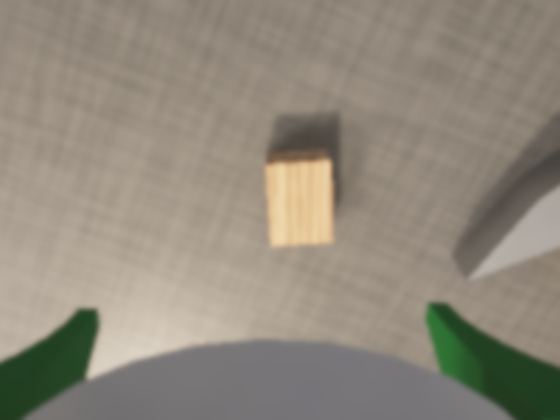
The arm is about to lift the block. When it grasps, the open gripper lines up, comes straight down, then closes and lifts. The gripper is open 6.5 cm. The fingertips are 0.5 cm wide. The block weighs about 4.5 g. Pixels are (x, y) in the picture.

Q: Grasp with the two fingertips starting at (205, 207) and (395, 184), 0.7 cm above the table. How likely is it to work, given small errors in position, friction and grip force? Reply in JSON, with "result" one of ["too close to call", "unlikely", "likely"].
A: {"result": "likely"}
